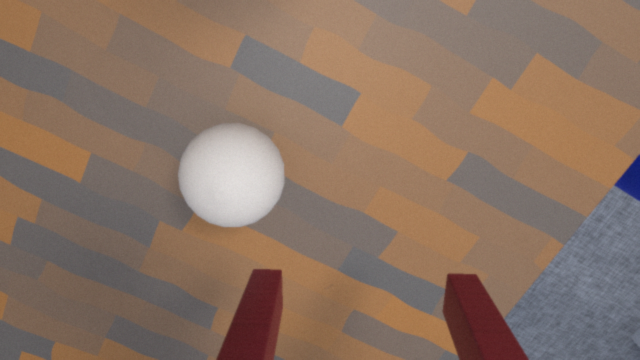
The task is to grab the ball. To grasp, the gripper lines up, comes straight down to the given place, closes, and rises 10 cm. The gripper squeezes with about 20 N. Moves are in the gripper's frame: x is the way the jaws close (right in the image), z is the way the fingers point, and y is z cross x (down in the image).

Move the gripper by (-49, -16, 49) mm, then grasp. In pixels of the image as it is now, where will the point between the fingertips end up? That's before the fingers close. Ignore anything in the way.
(235, 182)

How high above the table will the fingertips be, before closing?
25 mm

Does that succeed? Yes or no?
Yes

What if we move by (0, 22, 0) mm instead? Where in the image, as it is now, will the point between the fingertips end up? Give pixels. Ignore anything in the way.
(360, 347)

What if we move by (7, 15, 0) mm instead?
(383, 331)
